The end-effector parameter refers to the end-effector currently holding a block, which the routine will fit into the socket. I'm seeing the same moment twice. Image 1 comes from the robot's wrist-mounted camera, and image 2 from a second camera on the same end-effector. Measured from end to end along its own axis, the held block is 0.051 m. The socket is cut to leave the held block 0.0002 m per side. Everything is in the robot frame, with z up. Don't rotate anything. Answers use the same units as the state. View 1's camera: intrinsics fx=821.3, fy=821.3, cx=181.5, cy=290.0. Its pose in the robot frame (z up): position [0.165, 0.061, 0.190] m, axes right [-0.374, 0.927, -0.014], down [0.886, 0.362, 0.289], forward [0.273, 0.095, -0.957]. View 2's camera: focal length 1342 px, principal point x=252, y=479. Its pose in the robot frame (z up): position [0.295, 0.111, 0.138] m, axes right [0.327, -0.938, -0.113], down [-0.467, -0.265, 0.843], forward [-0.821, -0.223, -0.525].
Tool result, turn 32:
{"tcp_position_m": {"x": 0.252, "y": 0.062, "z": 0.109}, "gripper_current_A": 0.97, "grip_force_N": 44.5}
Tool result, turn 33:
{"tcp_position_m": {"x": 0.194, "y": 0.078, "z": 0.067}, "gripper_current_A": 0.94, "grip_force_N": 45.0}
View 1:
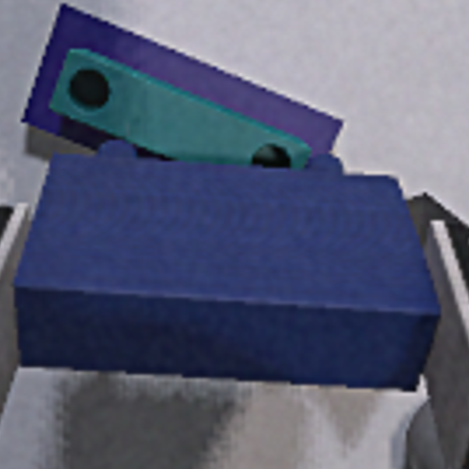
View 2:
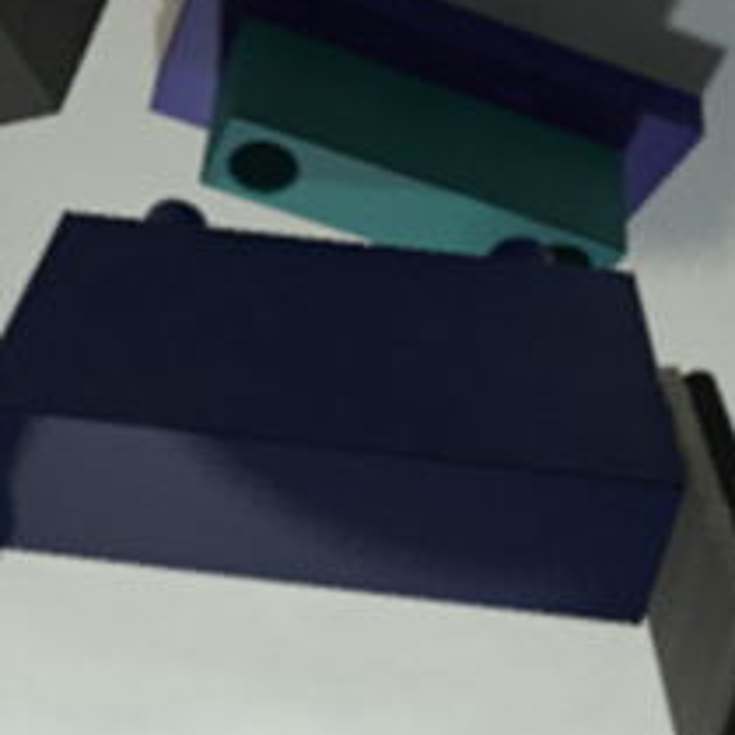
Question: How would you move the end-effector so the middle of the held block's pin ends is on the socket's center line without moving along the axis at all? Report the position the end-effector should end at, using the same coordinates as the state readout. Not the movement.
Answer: {"x": 0.192, "y": 0.069, "z": 0.067}
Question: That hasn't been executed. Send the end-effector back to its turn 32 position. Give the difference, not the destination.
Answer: {"x": 0.058, "y": -0.016, "z": 0.042}
